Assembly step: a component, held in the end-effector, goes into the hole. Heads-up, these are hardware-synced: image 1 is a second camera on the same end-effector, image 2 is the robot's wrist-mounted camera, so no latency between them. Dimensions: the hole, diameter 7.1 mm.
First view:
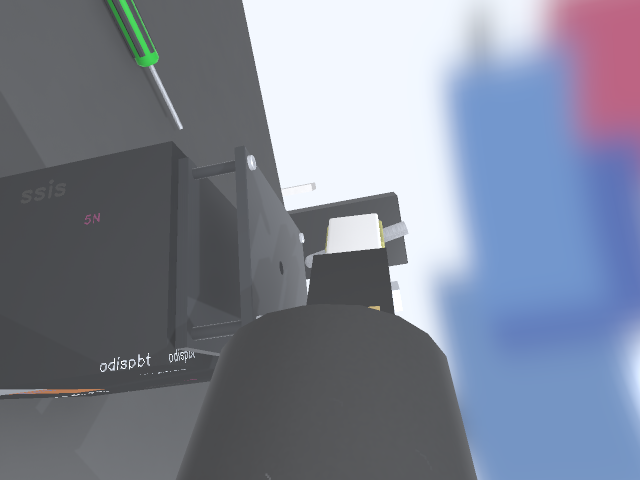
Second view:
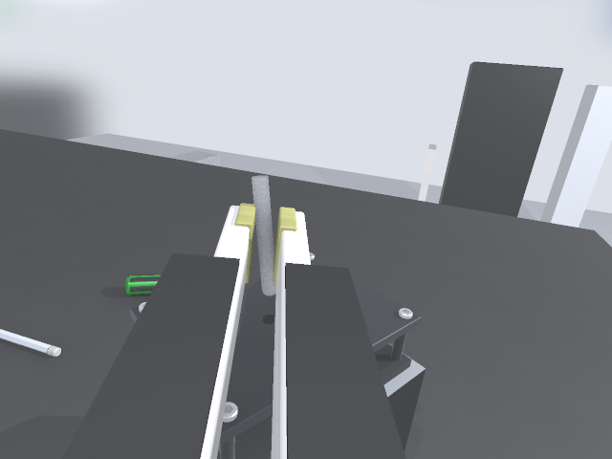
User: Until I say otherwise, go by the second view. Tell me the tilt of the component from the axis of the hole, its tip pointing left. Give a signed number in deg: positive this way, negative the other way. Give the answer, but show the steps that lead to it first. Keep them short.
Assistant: Tip at x=270, y=295
50 mm back along its center line: x=260, y=180
If it were straight, that would be at x=276, y=183
The difference has a component of 16.9 px left
At about 2.57 px/mm, that's 16.9 / 2.57 = 6.6 mm
Its rear end leans asin(6.6 / 50) = 8° that way, so its tip points right
Final answer: -8
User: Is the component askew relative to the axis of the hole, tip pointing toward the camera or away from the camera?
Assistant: toward
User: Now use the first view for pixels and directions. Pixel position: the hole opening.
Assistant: x=281, y=267
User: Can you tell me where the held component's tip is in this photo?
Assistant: x=305, y=263
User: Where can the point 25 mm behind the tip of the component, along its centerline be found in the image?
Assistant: x=353, y=246
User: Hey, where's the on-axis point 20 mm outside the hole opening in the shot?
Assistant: x=320, y=261
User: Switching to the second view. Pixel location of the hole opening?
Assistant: x=268, y=319
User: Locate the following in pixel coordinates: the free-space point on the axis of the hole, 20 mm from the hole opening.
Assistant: x=271, y=279
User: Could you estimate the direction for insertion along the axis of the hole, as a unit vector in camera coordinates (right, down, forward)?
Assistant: [-0.08, 0.92, 0.38]
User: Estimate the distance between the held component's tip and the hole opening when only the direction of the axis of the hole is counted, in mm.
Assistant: 12.3 mm
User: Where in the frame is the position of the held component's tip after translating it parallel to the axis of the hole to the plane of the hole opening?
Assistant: x=268, y=318
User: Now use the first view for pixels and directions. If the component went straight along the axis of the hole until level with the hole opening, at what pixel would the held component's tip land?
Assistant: x=281, y=267
